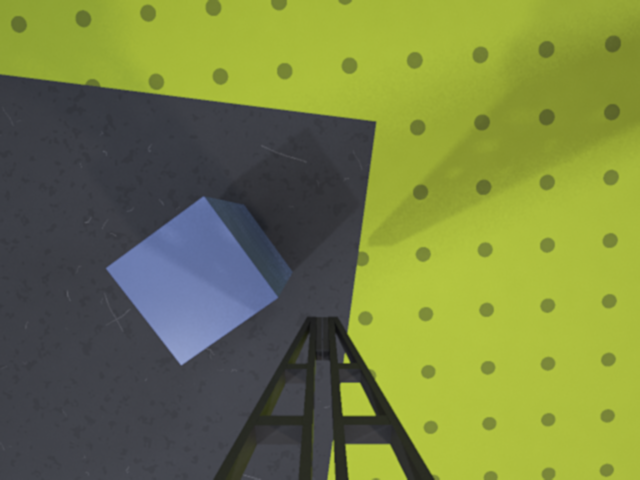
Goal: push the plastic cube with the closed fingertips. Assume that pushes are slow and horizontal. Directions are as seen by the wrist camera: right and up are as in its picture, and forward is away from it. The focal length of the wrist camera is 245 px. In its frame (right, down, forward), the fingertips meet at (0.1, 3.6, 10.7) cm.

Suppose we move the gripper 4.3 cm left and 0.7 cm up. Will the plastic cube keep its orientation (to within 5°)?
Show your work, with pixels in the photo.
The push goes from (322, 321) to (224, 305).
In the photo, it goes mostly left.
The center of mass is at (218, 270). Projected to the push's height, it's at (202, 278).
The push's line passes below the center of mass.
Pushing left, below the center of mass, turns it clockwise.
Answer: No
